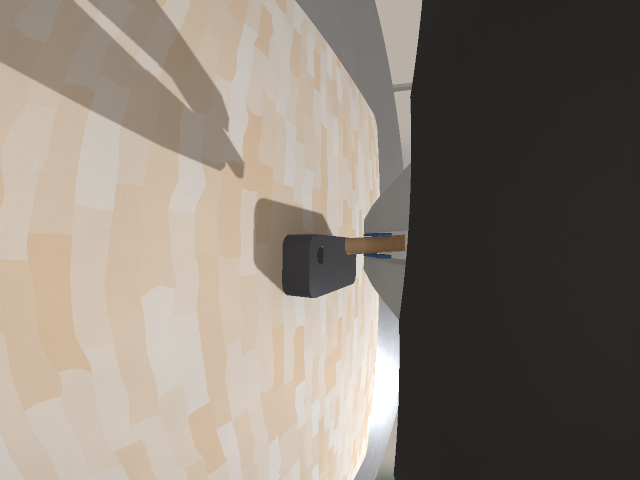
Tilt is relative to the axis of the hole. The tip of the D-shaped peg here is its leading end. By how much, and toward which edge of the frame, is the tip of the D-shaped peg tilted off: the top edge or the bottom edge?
3° toward the bottom edge
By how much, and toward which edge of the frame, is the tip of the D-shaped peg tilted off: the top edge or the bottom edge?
3° toward the bottom edge
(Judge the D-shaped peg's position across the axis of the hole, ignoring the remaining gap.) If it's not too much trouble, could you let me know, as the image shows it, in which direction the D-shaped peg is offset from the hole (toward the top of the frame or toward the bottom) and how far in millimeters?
Toward the top of the frame, 4.4 mm
